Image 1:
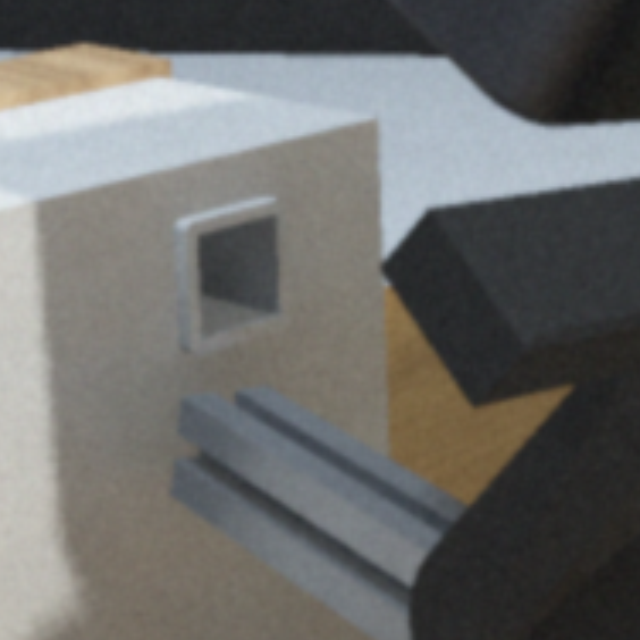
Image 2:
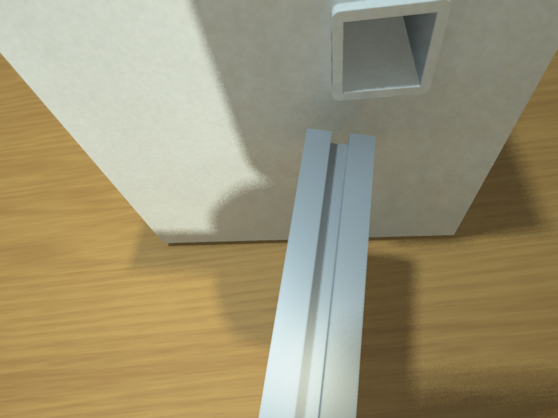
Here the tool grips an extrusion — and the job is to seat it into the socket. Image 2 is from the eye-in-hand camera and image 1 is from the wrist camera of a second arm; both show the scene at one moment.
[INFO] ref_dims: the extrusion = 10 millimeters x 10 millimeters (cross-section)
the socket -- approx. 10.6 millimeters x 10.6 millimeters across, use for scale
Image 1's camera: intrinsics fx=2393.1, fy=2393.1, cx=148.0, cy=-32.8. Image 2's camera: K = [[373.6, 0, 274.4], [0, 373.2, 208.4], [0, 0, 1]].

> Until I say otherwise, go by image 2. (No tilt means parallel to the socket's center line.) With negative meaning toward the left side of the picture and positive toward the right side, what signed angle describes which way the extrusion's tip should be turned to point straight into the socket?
-9°
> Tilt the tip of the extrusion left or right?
Left
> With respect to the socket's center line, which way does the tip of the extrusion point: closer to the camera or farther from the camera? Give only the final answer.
Closer
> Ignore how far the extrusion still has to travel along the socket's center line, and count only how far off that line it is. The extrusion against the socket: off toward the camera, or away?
away
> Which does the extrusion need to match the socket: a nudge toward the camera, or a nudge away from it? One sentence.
It needs a nudge toward the camera.
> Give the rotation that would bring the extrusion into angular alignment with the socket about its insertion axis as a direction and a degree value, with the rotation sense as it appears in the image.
anticlockwise 6 deg
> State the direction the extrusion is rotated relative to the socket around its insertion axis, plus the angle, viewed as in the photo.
clockwise, 6°
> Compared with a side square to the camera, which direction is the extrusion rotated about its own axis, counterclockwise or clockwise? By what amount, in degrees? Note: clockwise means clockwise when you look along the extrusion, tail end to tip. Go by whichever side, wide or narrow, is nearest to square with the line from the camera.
Clockwise, 2°
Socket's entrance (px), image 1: [239, 276]
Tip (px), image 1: [219, 440]
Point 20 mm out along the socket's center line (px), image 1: [387, 315]
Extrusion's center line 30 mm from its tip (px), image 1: [413, 566]
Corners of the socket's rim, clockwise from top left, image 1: [196, 234], [276, 213], [280, 316], [201, 341]
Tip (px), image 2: [337, 151]
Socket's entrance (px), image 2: [384, 56]
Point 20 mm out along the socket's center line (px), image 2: [408, 183]
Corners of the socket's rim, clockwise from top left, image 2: [343, 22], [437, 12], [420, 86], [342, 93]
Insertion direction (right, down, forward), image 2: [0.04, -0.85, 0.53]
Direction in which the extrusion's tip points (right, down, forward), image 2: [0.17, -0.89, 0.42]
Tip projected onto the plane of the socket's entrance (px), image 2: [336, 137]
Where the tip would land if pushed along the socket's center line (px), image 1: [198, 433]
